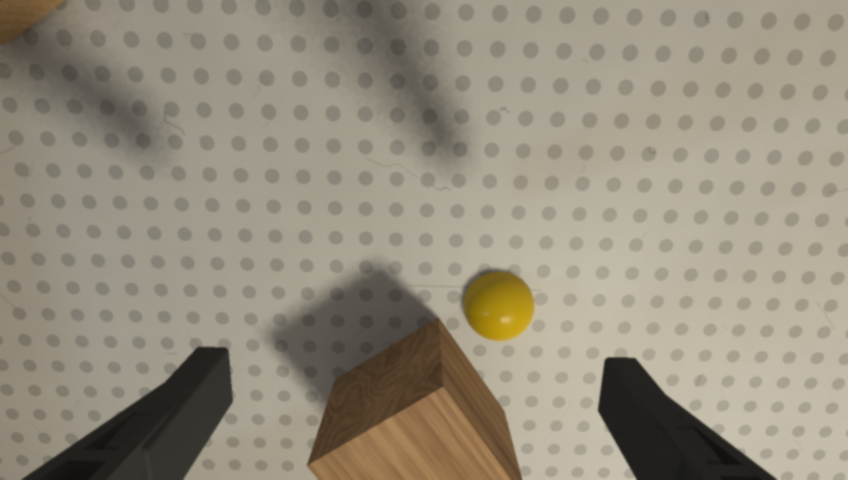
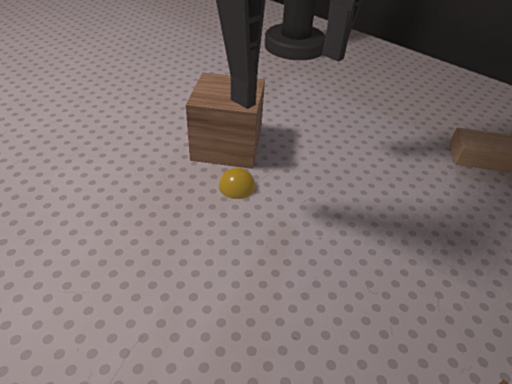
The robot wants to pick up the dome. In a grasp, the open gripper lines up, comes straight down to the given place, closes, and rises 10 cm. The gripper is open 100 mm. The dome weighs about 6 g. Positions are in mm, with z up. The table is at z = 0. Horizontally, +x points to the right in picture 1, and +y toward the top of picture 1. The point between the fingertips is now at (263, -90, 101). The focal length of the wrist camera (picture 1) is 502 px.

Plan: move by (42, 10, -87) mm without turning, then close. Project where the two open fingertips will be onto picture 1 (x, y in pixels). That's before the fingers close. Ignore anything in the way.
(401, 250) and (631, 256)

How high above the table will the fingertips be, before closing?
14 mm

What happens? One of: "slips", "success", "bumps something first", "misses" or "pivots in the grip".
misses
